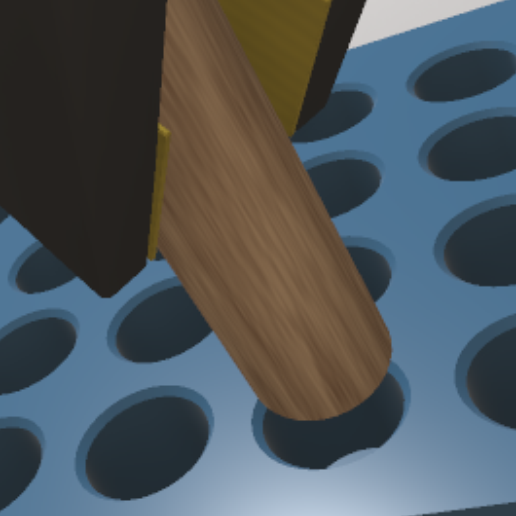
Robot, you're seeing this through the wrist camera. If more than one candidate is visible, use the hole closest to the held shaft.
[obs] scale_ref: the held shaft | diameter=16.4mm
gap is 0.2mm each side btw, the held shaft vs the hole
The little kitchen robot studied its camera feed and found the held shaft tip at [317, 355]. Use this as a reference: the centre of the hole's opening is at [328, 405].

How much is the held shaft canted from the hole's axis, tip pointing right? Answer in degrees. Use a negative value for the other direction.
4
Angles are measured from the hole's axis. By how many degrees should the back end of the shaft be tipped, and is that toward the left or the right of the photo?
4°, toward the right.
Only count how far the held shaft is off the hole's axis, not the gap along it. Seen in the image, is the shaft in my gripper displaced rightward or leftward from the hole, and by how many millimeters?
Rightward, 1.3 mm
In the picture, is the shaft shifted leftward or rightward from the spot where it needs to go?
It's shifted rightward.
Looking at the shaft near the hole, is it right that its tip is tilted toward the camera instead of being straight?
No
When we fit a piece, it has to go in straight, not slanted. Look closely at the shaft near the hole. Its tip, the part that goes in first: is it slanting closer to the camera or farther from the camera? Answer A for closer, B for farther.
B
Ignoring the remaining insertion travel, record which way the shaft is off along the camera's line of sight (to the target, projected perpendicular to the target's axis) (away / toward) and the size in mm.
Toward, 2.0 mm
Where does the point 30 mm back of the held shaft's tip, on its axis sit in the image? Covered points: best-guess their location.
[210, 174]
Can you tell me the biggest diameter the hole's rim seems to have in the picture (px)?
146 px
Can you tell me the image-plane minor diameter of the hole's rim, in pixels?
101 px
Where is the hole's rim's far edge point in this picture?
[308, 362]
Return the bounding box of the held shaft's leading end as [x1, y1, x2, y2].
[249, 296, 391, 420]
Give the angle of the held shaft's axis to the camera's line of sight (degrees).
40°
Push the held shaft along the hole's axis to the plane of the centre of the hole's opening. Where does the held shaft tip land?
[344, 413]
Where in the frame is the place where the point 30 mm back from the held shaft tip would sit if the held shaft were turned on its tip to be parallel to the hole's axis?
[216, 135]
